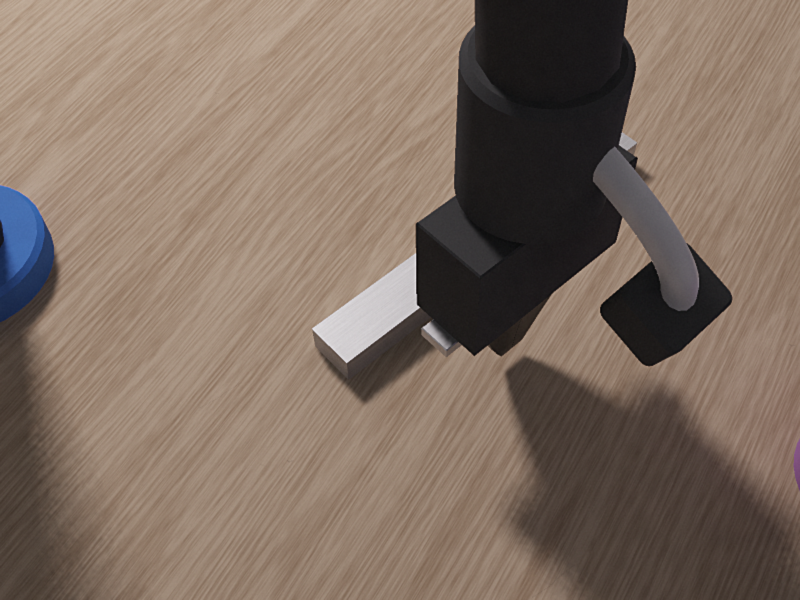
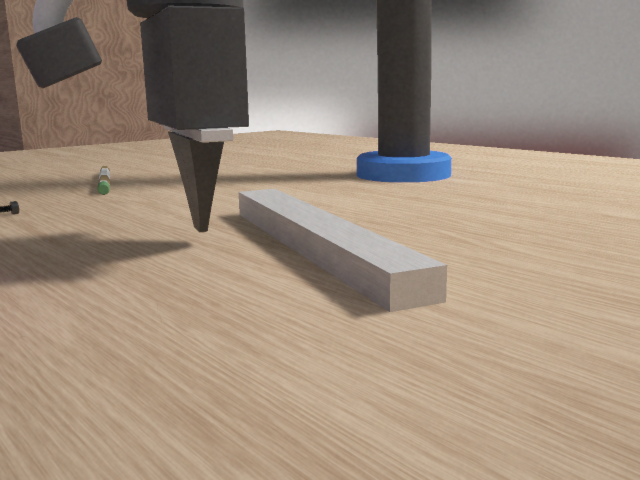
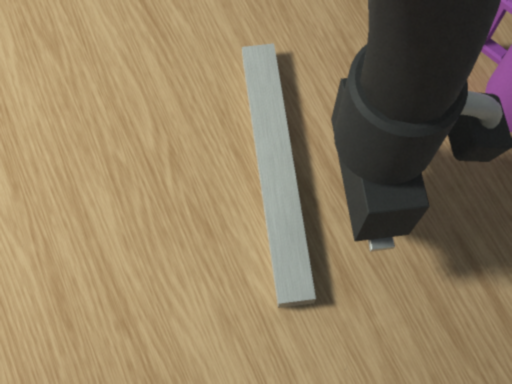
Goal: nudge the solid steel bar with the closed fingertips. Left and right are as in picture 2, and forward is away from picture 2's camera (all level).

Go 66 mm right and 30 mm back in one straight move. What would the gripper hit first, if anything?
The solid steel bar
